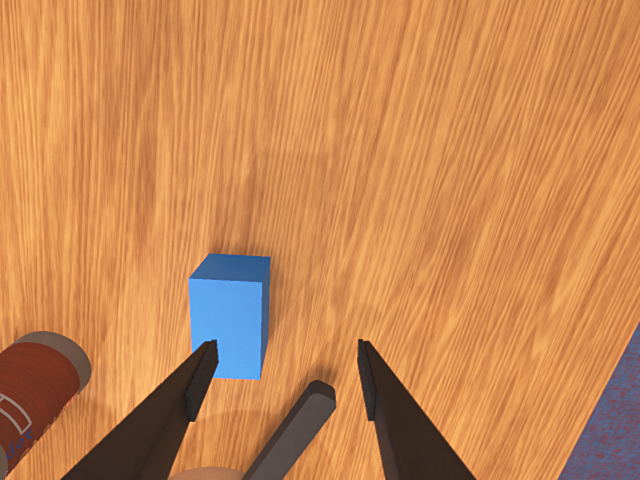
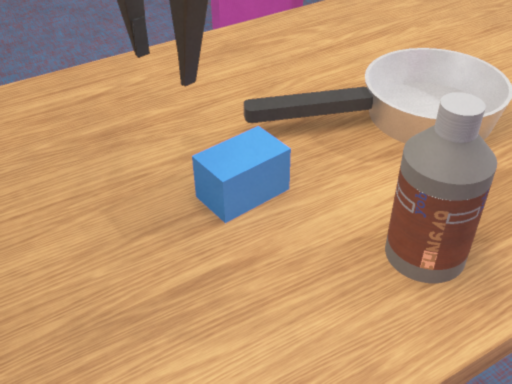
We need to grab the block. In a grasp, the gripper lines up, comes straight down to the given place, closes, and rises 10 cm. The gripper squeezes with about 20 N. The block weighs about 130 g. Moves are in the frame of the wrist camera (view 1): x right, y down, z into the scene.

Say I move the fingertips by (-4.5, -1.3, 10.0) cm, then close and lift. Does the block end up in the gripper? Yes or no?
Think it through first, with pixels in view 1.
Open fingertips: (193, 286) and (276, 286)
Their height above the table: 1.8 cm
Way in: clear.
The fingers overlap it by 2.7 cm from their tips.
Width at the pads: 4.4 cm
Once gripped, the pads press on it head-on.
Weight: about 130 g
Center of mass: (233, 314), 1.9 cm horizontally from the middle of where it's gripped
The pads can hold that.
Answer: Yes

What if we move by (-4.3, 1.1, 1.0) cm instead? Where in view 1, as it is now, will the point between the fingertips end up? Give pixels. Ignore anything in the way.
(192, 368)

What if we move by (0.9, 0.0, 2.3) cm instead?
(311, 335)
